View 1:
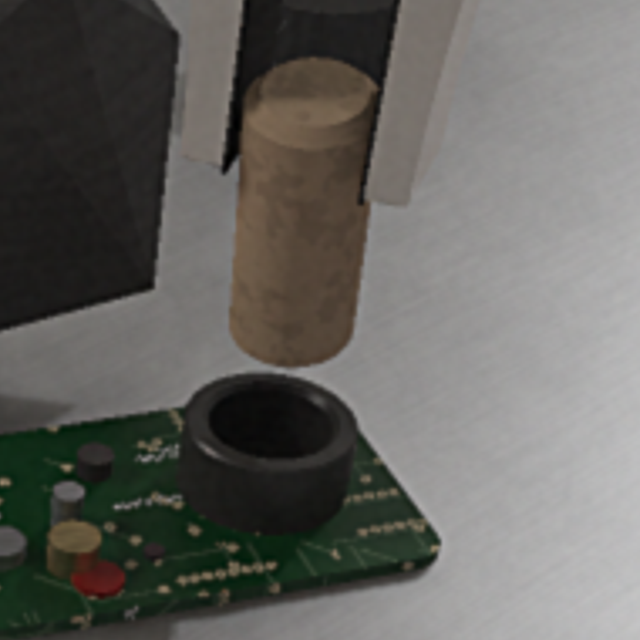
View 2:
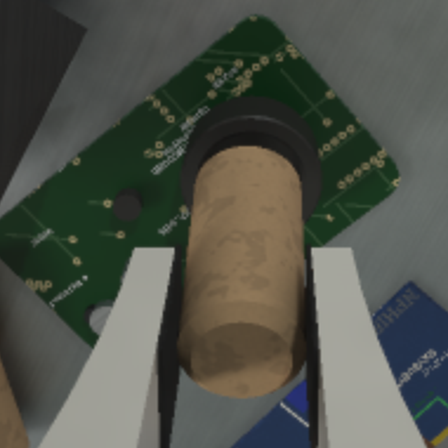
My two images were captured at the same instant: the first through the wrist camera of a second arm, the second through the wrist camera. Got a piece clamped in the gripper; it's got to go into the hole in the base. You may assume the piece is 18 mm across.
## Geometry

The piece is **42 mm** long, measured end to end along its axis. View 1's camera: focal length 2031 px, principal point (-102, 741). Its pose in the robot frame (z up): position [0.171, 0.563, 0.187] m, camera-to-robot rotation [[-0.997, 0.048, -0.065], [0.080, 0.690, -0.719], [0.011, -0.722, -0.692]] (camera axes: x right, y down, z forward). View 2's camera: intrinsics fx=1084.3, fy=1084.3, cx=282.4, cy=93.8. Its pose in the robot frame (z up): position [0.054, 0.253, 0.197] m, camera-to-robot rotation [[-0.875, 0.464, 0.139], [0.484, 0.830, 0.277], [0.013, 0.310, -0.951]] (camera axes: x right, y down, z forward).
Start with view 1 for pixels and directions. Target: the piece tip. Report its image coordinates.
(290, 334)
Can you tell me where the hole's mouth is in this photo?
(271, 419)
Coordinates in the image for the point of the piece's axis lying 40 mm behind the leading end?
(313, 106)
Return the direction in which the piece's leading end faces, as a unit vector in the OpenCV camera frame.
[0.08, 0.58, 0.81]
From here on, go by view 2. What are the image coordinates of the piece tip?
(248, 184)
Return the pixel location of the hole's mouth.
(251, 183)
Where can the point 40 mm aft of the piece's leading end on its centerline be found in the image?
(242, 349)
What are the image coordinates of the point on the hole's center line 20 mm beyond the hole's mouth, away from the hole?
(249, 230)
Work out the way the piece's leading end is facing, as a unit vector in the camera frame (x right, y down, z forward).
[-0.01, -0.50, 0.87]
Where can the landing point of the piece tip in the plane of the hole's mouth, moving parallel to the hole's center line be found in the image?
(249, 158)
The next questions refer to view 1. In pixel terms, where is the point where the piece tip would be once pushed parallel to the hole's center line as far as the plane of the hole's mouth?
(279, 402)
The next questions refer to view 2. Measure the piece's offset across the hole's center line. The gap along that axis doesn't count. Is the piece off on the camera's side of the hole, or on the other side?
the camera's side
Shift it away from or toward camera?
Away
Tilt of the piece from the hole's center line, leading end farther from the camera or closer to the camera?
closer
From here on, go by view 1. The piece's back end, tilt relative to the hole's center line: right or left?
left
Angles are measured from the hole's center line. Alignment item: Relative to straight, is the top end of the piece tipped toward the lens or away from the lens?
The top end is tipped 12° toward the lens.
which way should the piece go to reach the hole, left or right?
left
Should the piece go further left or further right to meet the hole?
left
